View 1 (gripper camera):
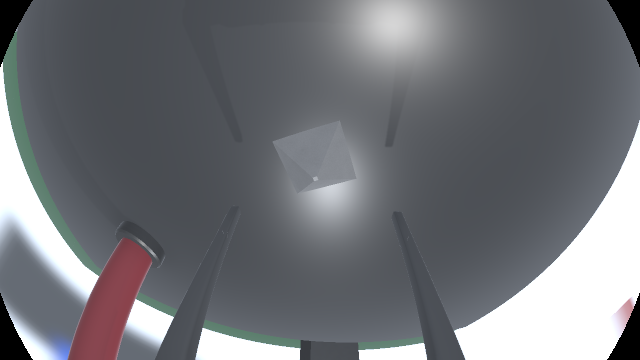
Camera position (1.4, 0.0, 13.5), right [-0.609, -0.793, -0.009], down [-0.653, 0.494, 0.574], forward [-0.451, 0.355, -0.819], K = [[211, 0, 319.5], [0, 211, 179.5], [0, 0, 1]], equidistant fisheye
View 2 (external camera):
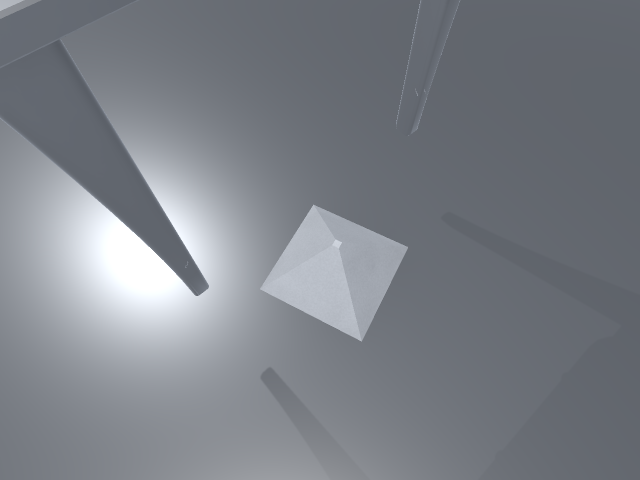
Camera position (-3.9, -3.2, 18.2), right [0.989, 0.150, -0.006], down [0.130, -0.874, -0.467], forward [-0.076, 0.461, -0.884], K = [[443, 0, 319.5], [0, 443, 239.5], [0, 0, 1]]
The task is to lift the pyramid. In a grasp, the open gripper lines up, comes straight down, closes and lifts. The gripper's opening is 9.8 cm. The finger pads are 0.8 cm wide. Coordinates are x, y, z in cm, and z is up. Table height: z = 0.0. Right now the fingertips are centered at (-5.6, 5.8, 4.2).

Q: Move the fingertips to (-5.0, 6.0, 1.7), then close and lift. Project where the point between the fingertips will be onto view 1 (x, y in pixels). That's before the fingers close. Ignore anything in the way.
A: (309, 185)

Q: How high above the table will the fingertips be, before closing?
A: 1.7 cm

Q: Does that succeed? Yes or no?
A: No

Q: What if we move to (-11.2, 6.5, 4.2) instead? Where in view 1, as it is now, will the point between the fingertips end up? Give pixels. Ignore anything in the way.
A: (353, 256)

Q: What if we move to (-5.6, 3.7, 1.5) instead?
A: (342, 172)

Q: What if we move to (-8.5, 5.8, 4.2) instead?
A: (341, 237)

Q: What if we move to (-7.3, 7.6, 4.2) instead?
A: (310, 238)

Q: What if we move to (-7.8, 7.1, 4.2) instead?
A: (321, 239)

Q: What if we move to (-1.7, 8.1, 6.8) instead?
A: (231, 223)

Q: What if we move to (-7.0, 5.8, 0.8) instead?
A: (328, 193)
